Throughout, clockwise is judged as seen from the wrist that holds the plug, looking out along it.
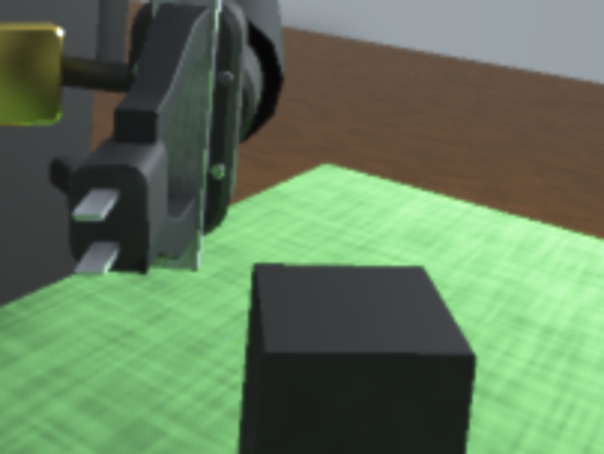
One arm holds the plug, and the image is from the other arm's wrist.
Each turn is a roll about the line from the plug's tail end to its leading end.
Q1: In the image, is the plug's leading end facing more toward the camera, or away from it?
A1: toward

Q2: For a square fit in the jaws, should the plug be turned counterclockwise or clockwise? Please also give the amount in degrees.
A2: counterclockwise, 5°
